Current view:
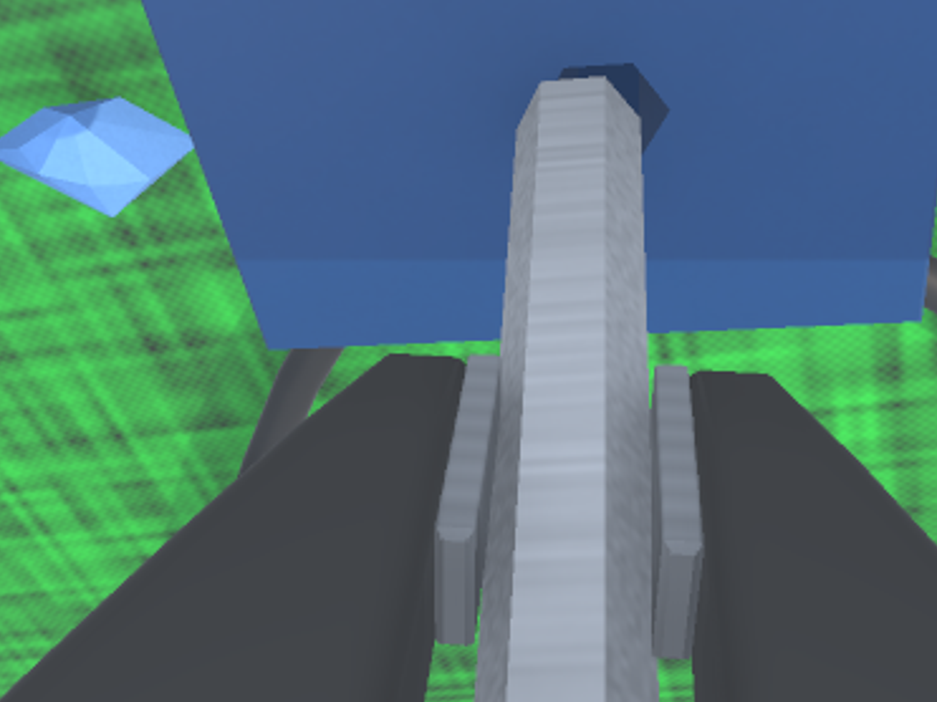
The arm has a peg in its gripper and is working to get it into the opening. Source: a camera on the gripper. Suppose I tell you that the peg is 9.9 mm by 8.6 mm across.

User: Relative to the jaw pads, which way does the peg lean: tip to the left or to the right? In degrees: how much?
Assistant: Left, 1 deg
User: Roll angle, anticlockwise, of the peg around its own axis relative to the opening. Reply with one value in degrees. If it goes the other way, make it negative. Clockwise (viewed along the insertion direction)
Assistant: 1
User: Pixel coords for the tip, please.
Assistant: (578, 123)
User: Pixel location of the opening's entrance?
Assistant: (602, 114)
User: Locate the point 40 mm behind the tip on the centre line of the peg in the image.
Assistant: (569, 531)
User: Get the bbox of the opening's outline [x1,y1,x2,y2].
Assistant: [539, 63, 666, 162]
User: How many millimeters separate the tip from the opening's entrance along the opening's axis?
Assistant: 1 mm
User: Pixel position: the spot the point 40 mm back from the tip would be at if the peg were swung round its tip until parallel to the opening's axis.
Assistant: (559, 532)
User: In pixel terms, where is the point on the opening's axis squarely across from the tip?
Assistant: (602, 119)
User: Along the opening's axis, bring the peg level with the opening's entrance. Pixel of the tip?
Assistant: (578, 118)
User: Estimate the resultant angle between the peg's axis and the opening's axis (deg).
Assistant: 1 deg
